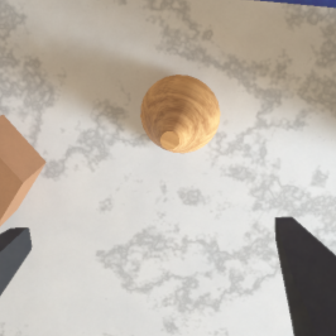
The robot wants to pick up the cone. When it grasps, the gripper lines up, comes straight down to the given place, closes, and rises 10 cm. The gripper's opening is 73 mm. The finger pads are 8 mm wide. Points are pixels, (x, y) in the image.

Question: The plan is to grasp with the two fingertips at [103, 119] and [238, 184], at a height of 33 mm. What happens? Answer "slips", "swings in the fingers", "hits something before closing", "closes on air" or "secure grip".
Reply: slips
